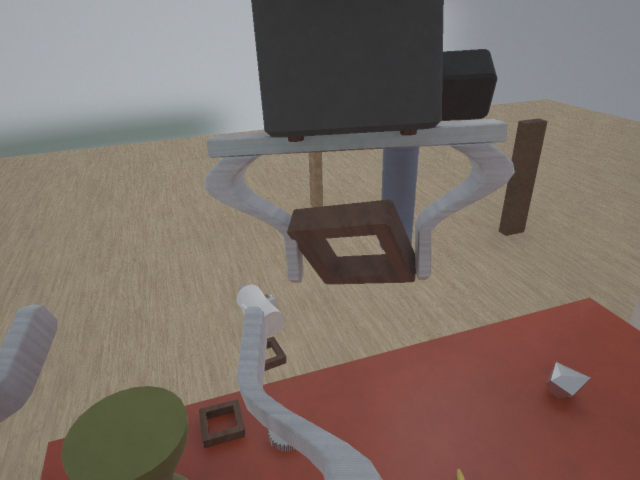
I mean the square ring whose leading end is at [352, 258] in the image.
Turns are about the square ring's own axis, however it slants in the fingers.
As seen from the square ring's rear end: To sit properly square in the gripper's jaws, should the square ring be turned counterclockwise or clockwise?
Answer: Counterclockwise
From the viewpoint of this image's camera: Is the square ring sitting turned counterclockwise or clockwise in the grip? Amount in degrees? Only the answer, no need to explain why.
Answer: 17 degrees counterclockwise
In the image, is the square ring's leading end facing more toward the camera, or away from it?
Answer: Toward
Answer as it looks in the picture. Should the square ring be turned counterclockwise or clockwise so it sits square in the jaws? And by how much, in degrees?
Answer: 17 degrees clockwise
